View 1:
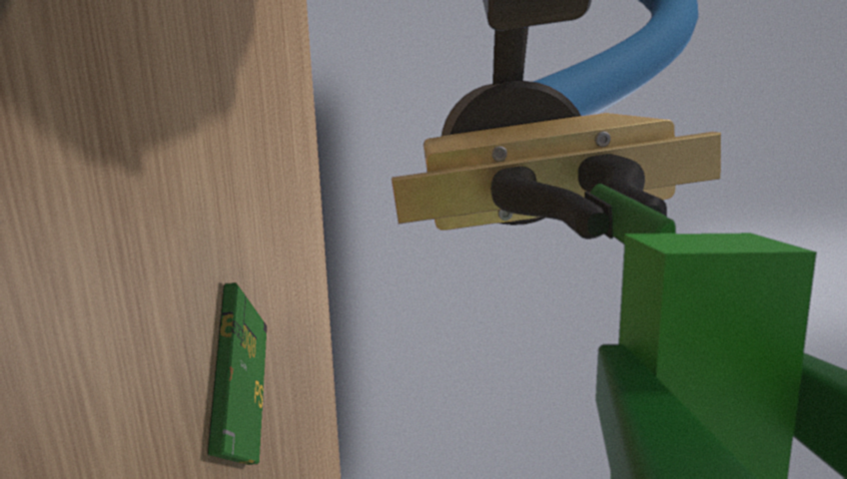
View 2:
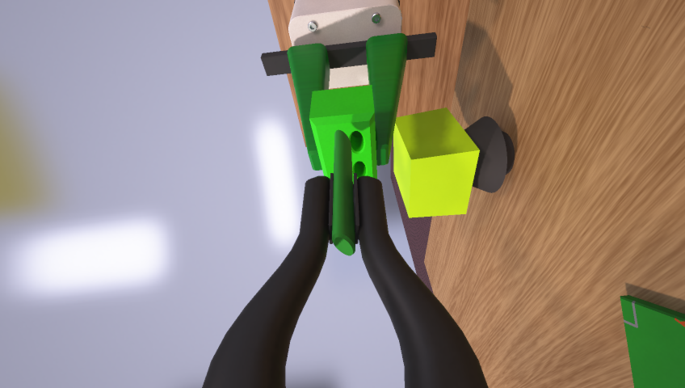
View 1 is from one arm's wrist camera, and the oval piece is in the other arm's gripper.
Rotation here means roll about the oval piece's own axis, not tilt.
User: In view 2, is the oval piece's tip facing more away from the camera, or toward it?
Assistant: Away
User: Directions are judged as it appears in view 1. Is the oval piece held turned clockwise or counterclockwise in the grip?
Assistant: Clockwise
